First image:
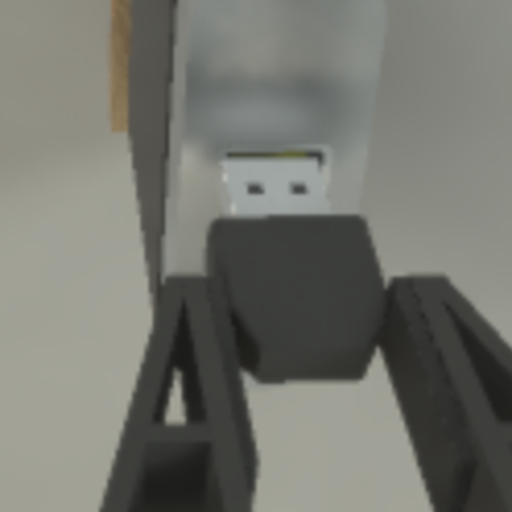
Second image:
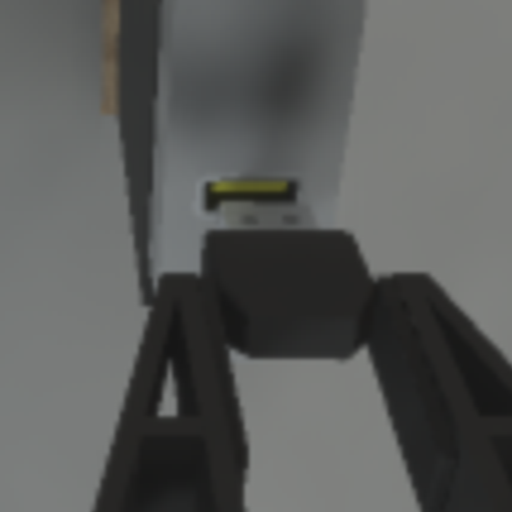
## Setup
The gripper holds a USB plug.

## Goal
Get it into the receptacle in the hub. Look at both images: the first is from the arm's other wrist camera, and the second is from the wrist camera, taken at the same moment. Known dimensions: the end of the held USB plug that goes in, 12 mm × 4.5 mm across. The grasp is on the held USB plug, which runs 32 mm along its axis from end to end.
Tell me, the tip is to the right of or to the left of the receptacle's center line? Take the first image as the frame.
Left
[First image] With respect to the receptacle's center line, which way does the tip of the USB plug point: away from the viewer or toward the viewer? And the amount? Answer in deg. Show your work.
If it were straight, the USB plug would be seen about 34° from end-on
It's seen about 44° from end-on
Its tail end leans 44 - 34 = 10° away from the viewer, so its tip points toward the viewer
Answer: Toward, 10 degrees
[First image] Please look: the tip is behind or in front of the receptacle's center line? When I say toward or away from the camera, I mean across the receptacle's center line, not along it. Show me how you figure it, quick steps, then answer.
The first image: tip at (266,171), receptacle at (273,168)
The second image: tip at (262,217), receptacle at (250,195)
Let g be the gap along the axis, d the offset away from the first image's camera, and s the offset to the right in the first image
s ≈ -0.8 mm
In the first image it looks 0.1 mm out along the axis: 0.56 g + 0.83 d = 0.1
In the second image it looks 3.1 mm out along the axis: 0.58 g - 0.82 d + 0.02 s = 3.1
Solving: g = 2.8 mm, d = -1.8 mm
Answer: In front
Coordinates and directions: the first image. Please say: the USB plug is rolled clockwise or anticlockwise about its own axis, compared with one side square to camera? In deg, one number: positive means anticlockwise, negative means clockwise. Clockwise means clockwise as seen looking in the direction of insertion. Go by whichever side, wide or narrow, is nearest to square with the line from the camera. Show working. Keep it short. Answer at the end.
Across its tip, its midline runs from (218,171) to (314,170)
Square to the camera, that would run from (219,182) to (314,159)
So it's rolled about 17° clockwise
Answer: -17
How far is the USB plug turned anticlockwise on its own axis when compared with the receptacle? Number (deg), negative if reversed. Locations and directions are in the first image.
-1
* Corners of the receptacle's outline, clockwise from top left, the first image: (225,152), (324,150), (320,184), (222,186)
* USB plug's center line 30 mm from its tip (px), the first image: (310,354)
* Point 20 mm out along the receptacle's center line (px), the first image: (299,262)
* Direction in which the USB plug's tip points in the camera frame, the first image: [-0.03, -0.72, 0.69]
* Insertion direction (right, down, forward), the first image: [0.00, -0.60, 0.80]
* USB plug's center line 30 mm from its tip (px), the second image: (298,330)
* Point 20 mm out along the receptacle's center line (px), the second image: (273,287)
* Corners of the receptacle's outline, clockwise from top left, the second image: (204,180), (299,178), (295,210), (202,212)
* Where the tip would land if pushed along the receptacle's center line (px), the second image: (259,204)
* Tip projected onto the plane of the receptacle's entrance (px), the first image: (263,158)
